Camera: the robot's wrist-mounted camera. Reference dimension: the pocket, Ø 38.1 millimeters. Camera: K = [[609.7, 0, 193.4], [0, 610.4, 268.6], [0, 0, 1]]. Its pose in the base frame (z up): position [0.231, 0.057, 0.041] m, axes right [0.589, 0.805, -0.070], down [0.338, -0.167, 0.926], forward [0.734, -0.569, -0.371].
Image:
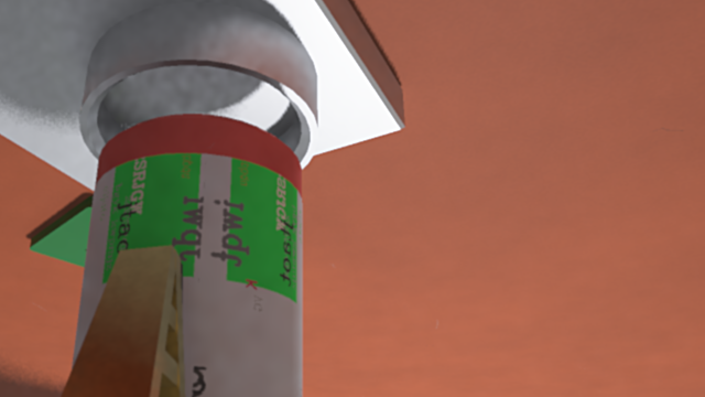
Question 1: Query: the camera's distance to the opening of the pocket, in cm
11.6 cm
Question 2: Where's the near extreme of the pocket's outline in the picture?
[203, 73]
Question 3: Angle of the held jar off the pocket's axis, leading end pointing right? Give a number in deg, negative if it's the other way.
-1
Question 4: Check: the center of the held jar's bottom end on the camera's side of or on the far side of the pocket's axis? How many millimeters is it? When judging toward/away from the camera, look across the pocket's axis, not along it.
camera's side, 4.3 mm
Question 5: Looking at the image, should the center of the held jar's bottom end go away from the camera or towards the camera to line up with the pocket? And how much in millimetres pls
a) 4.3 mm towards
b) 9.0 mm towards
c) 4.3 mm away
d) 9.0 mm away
c
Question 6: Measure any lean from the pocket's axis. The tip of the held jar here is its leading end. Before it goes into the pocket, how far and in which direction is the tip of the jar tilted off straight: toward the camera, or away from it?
2° toward the camera
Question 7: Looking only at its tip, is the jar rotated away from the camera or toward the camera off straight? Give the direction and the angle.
Toward the camera, 2°
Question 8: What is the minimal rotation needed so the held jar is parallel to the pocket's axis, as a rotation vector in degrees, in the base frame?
[-1, -2, 0]
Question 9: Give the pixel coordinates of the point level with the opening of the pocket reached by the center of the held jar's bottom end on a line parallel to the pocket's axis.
[203, 128]
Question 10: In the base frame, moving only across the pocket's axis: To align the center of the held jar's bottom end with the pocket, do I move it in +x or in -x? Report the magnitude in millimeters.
+x, 2.9 mm
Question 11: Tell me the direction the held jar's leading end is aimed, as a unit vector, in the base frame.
[-0.04, 0.01, -1.00]
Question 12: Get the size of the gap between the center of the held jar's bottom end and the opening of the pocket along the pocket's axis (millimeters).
7.7 mm
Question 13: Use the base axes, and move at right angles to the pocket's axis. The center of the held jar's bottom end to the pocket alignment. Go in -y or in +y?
-y
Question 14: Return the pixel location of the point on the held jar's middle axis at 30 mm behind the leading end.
[189, 331]
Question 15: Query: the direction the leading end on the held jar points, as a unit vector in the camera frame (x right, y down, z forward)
[0.06, -0.94, 0.33]
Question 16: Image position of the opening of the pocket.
[198, 141]
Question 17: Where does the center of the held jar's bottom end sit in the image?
[200, 164]
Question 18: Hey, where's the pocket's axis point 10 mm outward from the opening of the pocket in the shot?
[194, 188]
